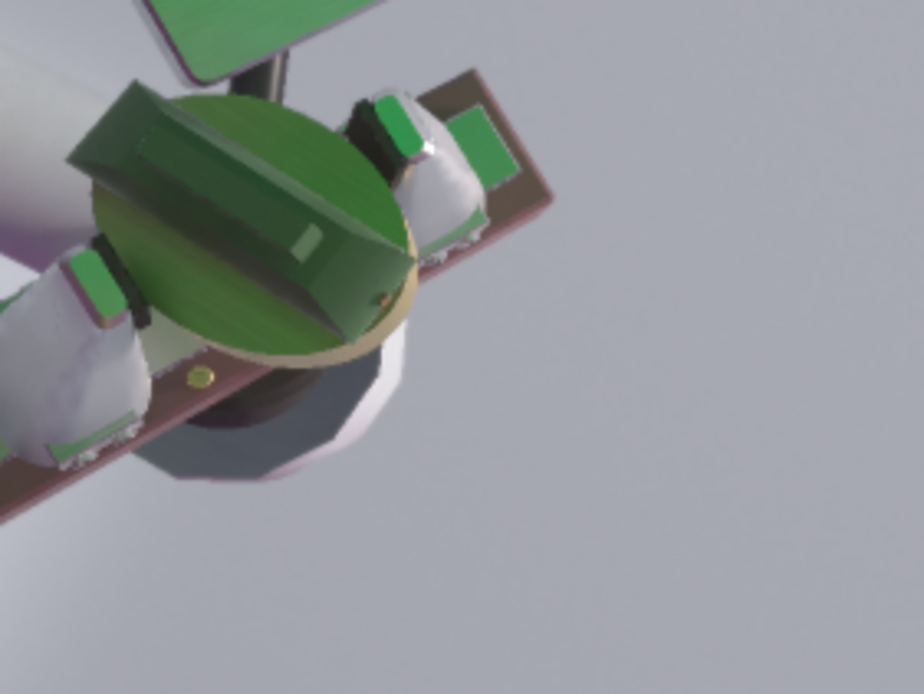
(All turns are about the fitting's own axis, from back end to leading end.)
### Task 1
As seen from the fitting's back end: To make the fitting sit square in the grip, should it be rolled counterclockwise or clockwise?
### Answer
counterclockwise
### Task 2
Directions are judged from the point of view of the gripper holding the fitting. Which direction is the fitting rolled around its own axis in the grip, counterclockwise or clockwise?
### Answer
clockwise
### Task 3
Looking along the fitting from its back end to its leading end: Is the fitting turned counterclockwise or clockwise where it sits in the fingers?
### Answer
clockwise
